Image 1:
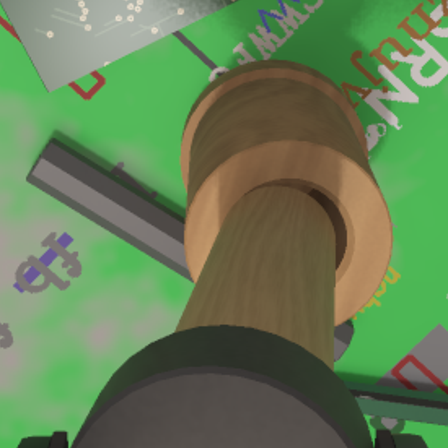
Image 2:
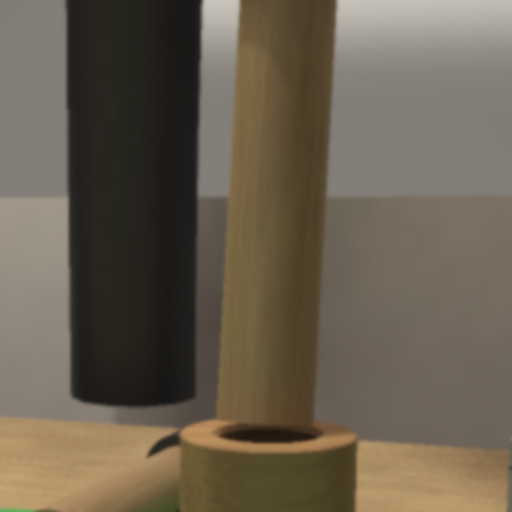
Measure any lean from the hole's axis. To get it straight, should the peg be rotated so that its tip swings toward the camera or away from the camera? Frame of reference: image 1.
Toward the camera
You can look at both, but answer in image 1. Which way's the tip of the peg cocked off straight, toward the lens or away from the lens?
Away
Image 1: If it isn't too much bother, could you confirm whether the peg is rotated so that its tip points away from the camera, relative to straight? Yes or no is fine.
Yes
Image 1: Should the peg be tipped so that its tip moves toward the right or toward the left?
Its tip should move toward the left.
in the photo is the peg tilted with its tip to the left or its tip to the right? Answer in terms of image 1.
right
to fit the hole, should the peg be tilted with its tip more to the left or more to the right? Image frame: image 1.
left
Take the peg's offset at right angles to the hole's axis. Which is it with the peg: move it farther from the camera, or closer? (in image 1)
Move it farther from the camera, 0.7 mm.
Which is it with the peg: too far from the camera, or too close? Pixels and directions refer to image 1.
Too close to the camera, 0.7 mm.
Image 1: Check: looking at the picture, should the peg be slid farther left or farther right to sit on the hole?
Farther right
